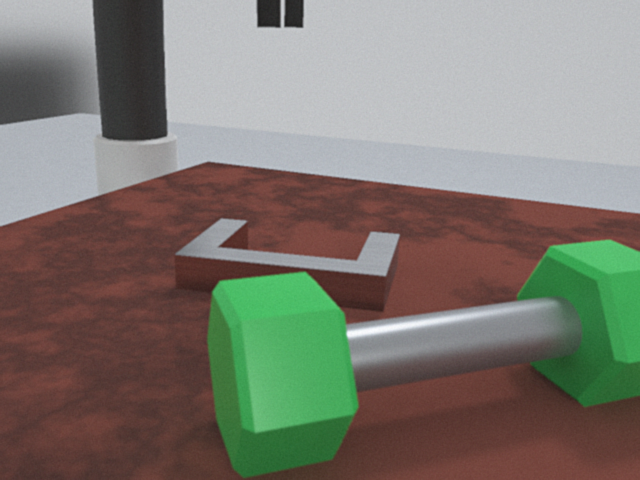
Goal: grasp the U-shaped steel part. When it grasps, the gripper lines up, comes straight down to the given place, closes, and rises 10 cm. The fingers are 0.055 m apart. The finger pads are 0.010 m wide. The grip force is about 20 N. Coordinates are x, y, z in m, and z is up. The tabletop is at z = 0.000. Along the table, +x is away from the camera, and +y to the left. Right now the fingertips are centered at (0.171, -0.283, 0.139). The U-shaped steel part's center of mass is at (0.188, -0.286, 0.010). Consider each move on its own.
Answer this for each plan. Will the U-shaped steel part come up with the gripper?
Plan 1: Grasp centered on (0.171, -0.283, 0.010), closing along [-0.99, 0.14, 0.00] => Yes
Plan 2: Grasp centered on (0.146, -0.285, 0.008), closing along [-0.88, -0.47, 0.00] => No
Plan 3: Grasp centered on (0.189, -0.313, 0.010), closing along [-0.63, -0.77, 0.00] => No
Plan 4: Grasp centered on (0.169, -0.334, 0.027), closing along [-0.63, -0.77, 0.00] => No
